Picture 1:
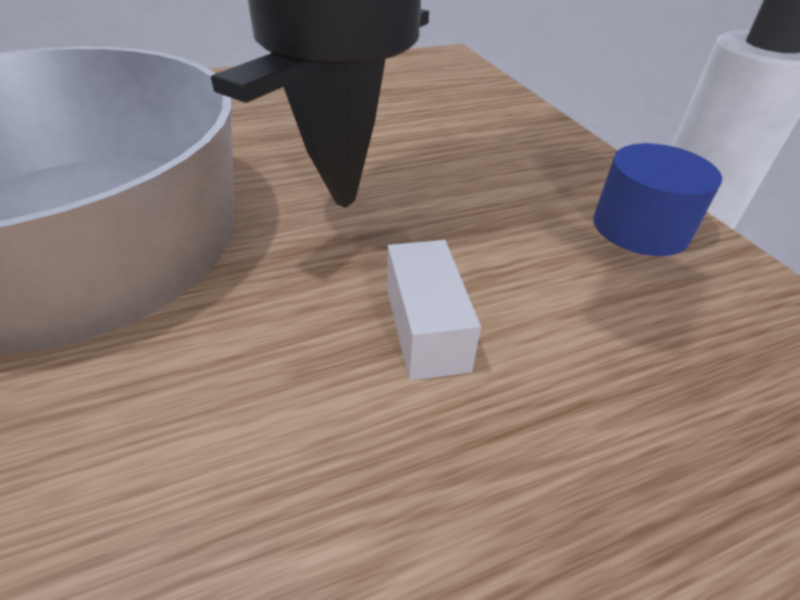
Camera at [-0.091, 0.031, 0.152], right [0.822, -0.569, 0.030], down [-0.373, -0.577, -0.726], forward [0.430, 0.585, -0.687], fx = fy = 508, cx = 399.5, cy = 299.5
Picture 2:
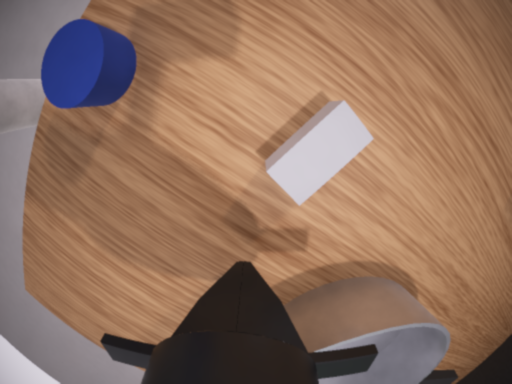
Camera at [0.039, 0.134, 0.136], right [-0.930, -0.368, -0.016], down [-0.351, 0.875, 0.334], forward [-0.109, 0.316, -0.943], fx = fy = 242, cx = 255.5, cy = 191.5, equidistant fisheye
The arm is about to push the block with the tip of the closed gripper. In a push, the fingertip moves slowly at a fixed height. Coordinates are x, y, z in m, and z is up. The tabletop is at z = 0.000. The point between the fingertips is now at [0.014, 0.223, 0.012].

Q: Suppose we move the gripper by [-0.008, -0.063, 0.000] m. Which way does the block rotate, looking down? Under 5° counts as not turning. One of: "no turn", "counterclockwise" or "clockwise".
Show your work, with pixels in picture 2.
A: The push goes from [243, 263] to [297, 179].
In picture 2, it goes mostly up.
The center of mass is at [316, 149].
The push's line passes through the center of mass.
Pushing up, through the center of mass, slides it with almost no turn.
Answer: no turn
